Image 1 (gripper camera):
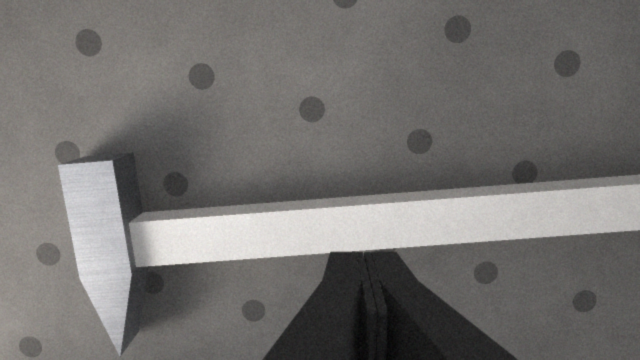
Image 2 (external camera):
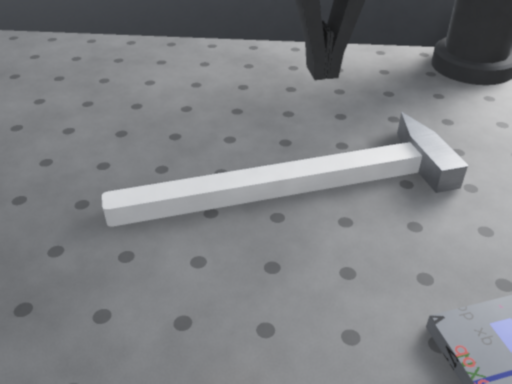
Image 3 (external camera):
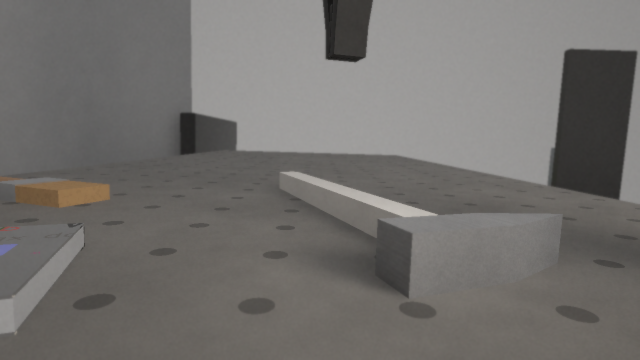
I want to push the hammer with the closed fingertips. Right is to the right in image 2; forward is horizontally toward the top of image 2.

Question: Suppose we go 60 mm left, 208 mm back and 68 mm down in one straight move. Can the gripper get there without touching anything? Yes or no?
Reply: Yes
